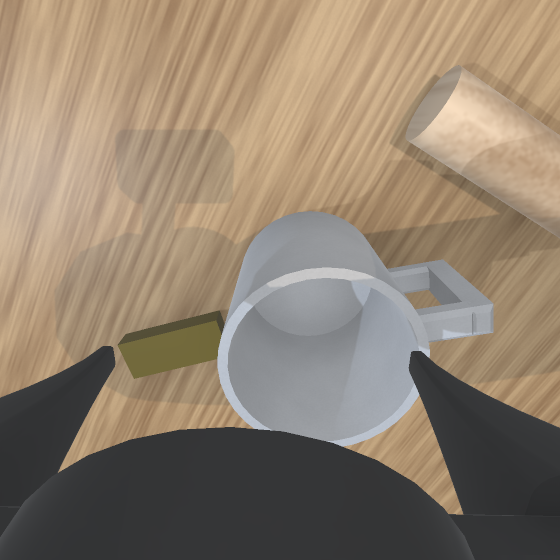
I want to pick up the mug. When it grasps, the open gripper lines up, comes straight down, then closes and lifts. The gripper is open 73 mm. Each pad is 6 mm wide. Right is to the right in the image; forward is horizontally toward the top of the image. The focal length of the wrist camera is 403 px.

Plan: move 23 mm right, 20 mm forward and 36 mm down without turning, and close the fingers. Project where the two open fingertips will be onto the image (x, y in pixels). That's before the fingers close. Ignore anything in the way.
[224, 238] and [458, 242]

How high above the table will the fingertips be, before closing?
80 mm

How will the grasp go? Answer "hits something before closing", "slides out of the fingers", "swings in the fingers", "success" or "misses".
misses

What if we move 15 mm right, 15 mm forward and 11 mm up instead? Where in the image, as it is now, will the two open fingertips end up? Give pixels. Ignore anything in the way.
[154, 325] and [506, 330]

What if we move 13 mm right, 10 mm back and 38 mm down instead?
[198, 319] and [411, 323]
